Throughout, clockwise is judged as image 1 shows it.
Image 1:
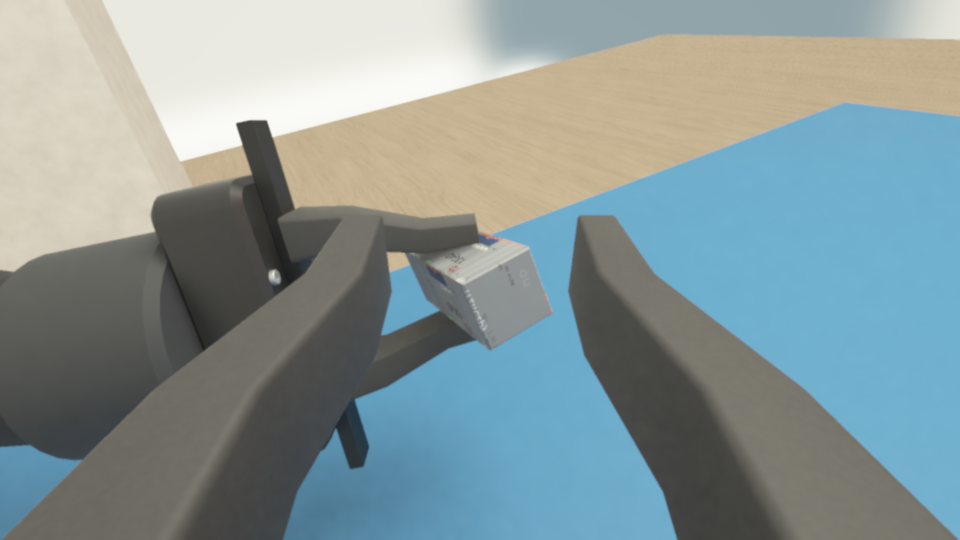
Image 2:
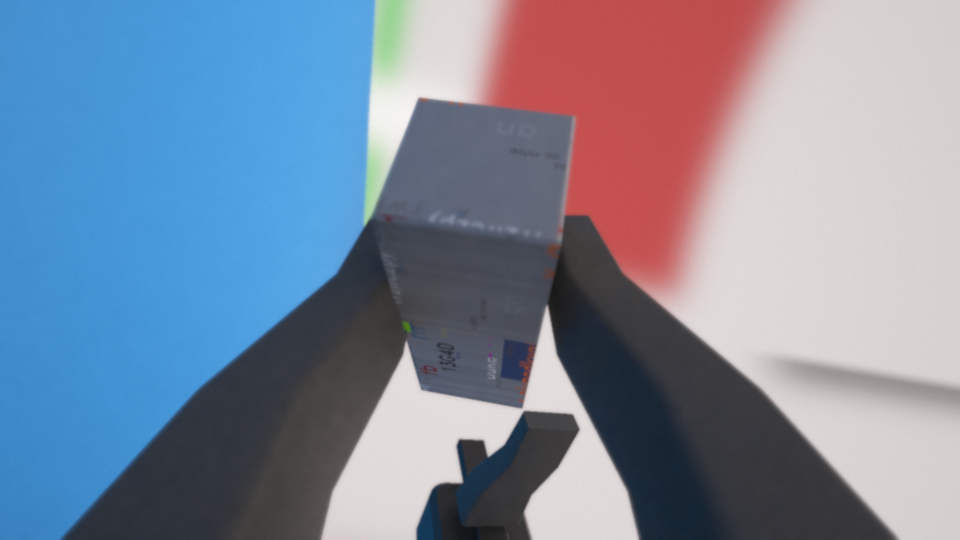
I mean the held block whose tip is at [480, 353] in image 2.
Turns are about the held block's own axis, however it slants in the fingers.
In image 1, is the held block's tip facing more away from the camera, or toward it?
Toward

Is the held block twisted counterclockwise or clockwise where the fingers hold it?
Counterclockwise

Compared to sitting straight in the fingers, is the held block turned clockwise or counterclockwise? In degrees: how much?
Counterclockwise, 11°
